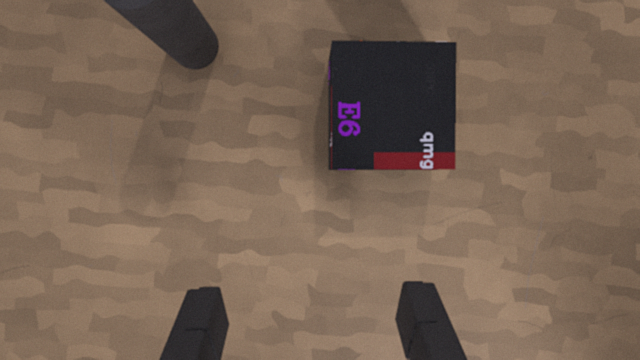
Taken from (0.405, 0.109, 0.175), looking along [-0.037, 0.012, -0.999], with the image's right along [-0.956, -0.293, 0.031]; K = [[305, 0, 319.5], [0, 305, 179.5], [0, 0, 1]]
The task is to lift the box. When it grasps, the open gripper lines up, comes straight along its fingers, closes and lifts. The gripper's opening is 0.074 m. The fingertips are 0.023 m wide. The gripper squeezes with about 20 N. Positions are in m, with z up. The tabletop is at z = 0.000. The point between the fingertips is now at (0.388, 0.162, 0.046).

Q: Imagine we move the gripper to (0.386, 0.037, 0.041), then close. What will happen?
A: The fingers miss it, and close on air.

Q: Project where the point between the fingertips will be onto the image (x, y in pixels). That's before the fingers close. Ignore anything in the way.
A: (399, 28)

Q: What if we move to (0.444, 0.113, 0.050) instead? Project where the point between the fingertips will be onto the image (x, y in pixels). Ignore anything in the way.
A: (216, 154)

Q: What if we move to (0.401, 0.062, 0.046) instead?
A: (352, 69)
